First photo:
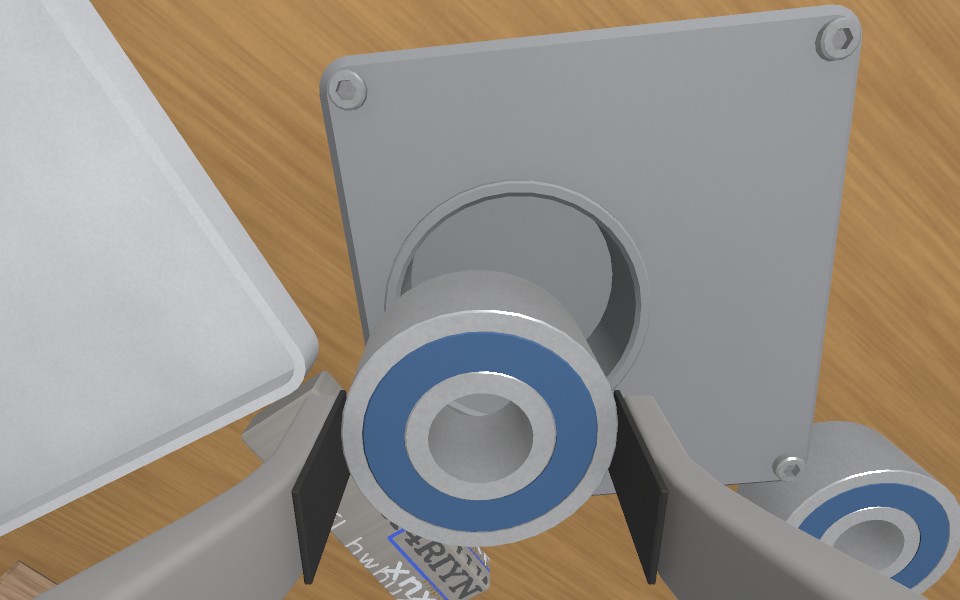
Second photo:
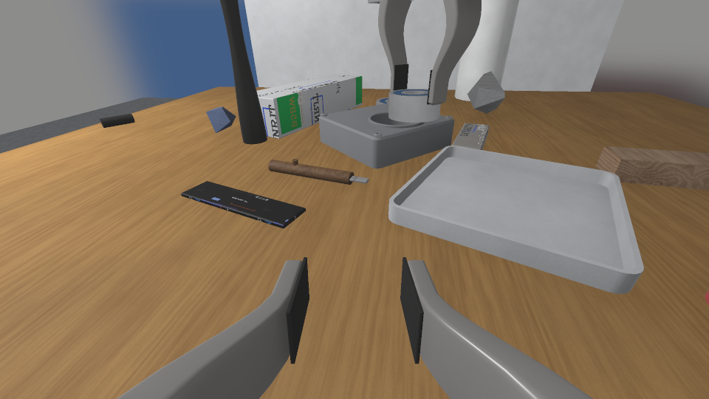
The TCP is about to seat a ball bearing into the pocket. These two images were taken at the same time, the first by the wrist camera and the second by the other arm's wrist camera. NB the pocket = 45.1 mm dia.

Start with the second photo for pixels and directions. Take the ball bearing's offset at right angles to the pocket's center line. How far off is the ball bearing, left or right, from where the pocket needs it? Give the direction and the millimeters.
14.8 mm right
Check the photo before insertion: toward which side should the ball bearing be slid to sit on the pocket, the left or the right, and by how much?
The left, 14.8 mm
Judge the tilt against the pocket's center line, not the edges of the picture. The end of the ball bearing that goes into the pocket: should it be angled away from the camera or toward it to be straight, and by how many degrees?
Away from the camera, 2°
